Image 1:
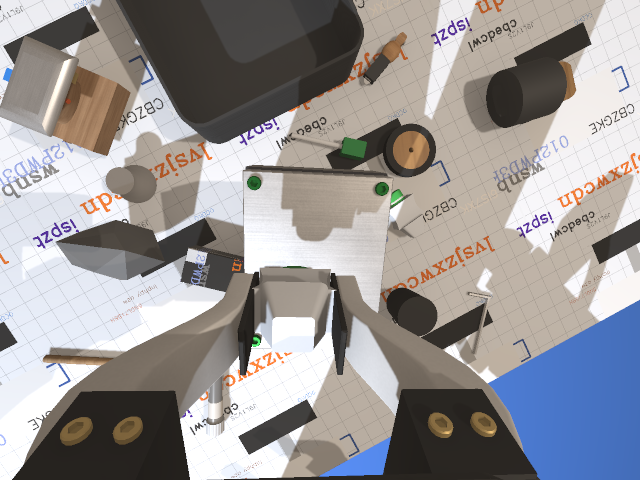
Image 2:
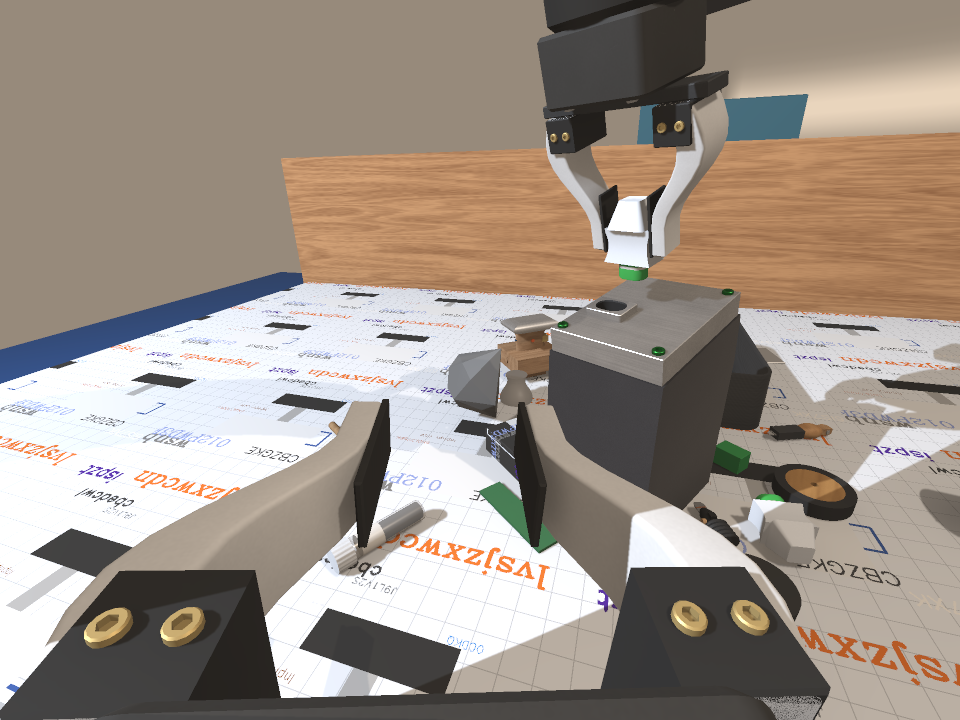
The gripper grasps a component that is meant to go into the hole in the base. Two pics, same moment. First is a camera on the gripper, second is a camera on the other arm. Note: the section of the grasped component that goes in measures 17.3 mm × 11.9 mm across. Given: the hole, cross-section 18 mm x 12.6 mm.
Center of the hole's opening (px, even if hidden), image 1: [283, 296]
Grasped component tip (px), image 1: [295, 277]
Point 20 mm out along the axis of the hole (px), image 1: [281, 316]
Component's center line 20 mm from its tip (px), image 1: [294, 297]
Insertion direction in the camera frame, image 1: [-0.07, -0.26, 0.96]
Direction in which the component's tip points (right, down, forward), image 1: [-0.07, -0.26, 0.96]
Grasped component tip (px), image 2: [633, 276]
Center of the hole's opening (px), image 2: [611, 305]
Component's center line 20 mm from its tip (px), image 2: [633, 244]
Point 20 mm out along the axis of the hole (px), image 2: [610, 274]
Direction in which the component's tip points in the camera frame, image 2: [0.15, 0.86, 0.49]
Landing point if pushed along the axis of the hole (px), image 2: [633, 297]
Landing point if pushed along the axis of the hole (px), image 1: [295, 267]
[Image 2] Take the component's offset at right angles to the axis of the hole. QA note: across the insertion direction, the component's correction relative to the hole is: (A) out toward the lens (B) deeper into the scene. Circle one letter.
A
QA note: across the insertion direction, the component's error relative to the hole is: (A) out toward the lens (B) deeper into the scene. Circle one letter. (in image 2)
B
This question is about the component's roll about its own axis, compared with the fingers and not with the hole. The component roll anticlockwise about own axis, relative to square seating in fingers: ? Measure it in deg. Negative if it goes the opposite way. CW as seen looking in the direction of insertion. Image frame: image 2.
0.0
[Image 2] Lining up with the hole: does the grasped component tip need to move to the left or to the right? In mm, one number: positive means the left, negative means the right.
13.0
